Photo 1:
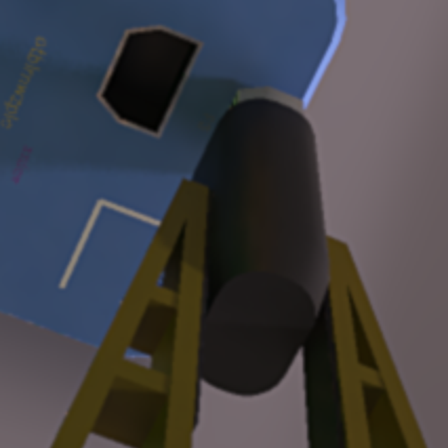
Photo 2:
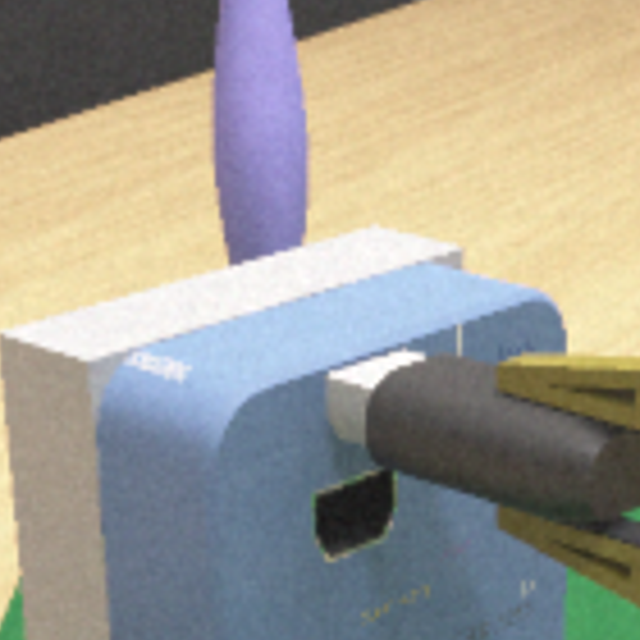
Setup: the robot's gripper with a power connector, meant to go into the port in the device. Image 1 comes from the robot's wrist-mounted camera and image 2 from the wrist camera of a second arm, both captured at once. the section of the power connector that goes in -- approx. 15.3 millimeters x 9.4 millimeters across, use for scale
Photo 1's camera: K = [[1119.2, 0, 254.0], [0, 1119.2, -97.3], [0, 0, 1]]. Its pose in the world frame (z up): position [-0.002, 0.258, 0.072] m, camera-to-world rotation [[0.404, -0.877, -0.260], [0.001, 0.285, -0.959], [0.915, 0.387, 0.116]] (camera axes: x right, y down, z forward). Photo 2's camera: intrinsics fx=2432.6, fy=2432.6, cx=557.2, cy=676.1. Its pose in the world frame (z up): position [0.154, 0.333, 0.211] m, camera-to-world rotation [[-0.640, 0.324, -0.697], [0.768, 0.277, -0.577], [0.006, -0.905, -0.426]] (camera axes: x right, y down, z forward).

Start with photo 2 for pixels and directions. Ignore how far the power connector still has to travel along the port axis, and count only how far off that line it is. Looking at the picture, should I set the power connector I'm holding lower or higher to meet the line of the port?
lower
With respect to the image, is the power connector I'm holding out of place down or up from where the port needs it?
up
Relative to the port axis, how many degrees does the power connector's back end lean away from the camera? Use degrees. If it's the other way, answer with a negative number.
0
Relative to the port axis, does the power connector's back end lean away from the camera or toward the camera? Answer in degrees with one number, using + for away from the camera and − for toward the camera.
0
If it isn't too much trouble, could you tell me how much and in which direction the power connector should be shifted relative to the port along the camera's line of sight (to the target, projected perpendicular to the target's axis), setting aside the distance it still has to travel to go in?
7.1 mm away from the camera
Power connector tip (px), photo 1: (252, 130)
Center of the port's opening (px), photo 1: (146, 77)
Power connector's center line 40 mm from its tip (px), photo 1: (252, 298)
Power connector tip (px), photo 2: (364, 395)
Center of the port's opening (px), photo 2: (355, 514)
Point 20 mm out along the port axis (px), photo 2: (461, 549)
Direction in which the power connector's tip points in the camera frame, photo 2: [-0.77, -0.28, 0.58]
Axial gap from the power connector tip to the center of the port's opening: 1.4 mm
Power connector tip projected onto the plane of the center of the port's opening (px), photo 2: (357, 393)
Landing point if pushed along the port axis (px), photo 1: (252, 126)
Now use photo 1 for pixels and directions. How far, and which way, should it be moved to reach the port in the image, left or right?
16.4 mm left
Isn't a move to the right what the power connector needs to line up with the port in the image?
No
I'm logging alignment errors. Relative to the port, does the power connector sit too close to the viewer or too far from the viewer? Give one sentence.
It sits too far from the viewer.
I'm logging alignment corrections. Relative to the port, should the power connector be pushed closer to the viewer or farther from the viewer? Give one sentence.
It should be pushed closer to the viewer.
